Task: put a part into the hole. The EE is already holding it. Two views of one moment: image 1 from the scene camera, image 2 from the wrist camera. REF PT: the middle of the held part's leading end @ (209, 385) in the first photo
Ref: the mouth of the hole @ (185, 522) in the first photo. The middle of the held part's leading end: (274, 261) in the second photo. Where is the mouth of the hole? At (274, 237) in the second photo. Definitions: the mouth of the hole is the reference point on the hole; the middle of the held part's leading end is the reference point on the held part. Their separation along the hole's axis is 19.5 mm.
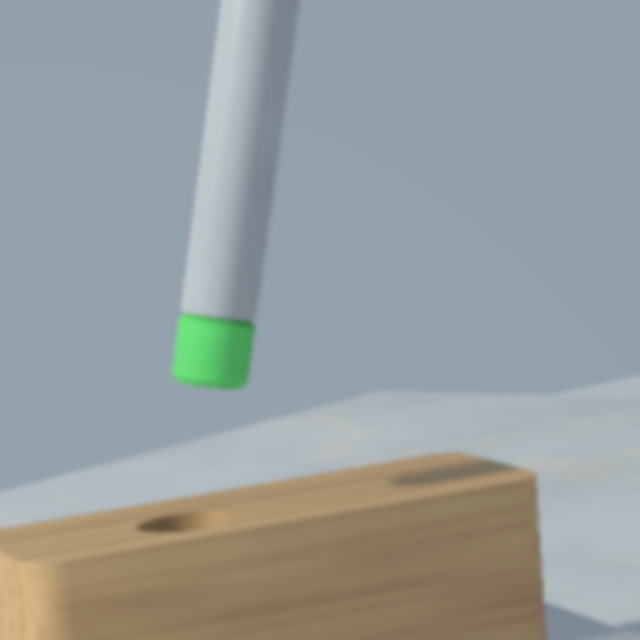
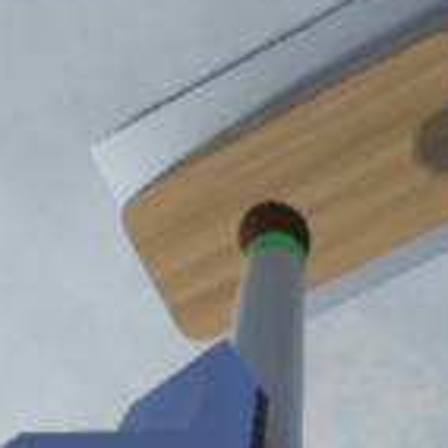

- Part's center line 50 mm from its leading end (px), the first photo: (256, 31)
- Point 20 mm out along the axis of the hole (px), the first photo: (172, 387)
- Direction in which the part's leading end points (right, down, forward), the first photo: [-0.11, 0.96, 0.27]
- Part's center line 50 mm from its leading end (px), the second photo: (264, 364)
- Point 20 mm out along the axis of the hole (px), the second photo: (247, 274)
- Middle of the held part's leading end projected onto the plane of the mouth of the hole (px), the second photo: (299, 226)
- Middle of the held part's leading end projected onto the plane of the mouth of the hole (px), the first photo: (222, 516)
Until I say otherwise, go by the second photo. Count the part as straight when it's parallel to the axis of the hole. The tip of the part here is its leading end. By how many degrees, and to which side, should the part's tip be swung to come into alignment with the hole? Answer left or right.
13 degrees, right
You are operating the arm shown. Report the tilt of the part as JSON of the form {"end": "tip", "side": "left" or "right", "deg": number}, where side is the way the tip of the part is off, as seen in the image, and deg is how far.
{"end": "tip", "side": "left", "deg": 13}
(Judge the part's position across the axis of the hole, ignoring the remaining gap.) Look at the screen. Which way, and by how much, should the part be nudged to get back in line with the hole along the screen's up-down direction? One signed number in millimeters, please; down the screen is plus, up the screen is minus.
+2.6 mm
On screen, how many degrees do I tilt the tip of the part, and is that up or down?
5°, up
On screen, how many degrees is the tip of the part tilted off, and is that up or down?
5°, down
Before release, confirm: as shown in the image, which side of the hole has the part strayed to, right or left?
Right
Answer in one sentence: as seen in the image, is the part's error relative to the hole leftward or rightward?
Its error is rightward.
